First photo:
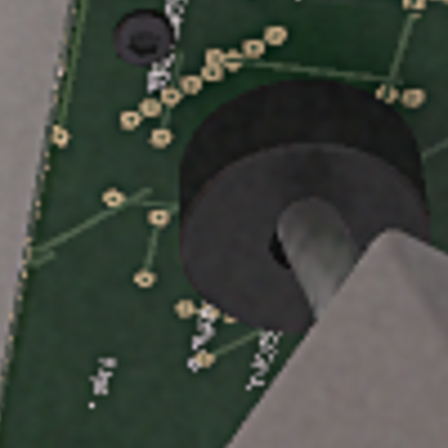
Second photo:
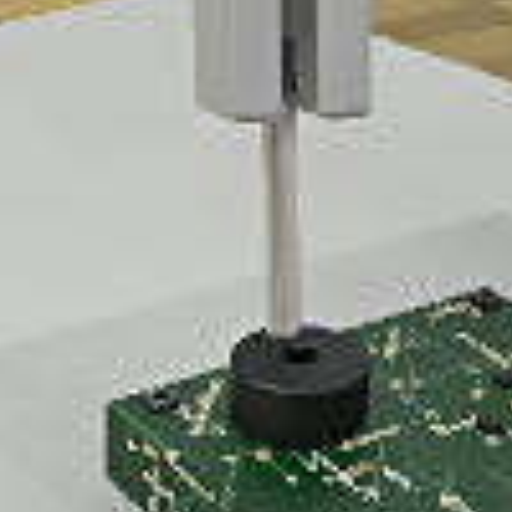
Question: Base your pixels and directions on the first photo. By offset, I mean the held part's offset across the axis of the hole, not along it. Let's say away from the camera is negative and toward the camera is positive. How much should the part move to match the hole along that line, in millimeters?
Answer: -3.6 mm
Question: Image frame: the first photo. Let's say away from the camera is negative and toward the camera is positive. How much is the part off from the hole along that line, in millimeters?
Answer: +3.6 mm
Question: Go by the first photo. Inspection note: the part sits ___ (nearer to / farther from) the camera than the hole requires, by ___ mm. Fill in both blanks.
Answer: Nearer to, 3.6 mm
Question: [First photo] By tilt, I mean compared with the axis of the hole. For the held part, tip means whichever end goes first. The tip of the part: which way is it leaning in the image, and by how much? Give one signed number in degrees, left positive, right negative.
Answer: 10.0°
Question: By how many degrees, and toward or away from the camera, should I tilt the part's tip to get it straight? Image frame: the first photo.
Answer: 12.6 degrees, toward the camera.
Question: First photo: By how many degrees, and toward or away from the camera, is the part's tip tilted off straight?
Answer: 12.6 degrees, away from the camera.
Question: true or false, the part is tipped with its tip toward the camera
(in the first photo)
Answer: false
